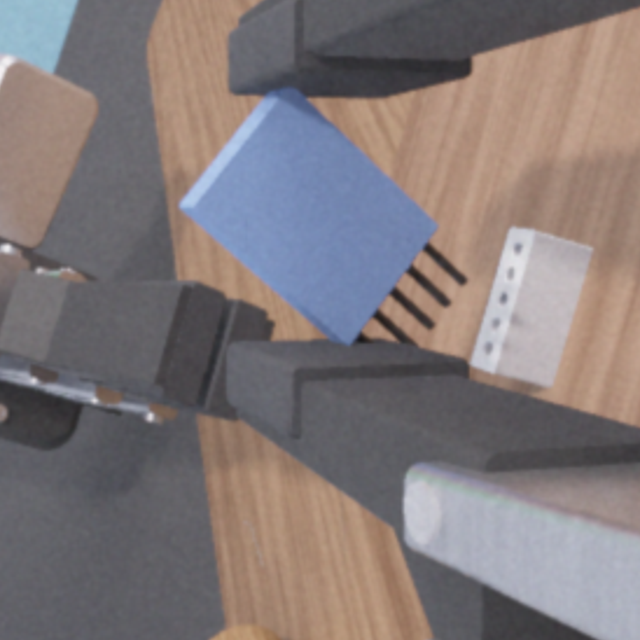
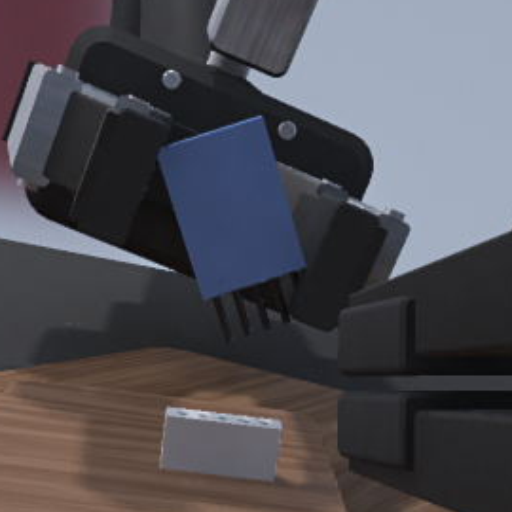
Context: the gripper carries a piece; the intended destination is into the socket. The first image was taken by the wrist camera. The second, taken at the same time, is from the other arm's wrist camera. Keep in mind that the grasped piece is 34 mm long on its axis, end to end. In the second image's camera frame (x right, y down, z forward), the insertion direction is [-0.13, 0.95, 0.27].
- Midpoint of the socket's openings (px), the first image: (502, 299)
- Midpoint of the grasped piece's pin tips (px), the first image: (431, 326)
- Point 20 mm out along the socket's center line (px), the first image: (373, 262)
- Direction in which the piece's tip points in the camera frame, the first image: [0.74, 0.62, 0.26]
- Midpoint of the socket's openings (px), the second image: (224, 418)
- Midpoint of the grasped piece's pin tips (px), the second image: (267, 328)
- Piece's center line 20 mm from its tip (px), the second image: (233, 217)
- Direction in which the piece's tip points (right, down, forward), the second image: [0.29, 0.92, 0.26]
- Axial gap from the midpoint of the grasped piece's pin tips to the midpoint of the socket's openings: 15 mm
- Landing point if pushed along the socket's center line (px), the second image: (256, 409)
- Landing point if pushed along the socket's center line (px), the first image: (530, 353)

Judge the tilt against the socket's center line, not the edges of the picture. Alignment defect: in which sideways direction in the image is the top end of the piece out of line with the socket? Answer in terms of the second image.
Left

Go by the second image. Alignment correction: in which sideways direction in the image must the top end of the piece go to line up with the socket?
Right

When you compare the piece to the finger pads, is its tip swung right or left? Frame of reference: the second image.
Right

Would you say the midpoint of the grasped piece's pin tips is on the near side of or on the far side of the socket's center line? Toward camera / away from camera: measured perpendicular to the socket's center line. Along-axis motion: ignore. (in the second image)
Far side

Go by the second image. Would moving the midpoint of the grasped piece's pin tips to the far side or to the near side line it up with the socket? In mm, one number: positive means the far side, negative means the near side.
-9

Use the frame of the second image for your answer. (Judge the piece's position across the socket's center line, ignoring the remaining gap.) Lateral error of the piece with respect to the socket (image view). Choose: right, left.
Right
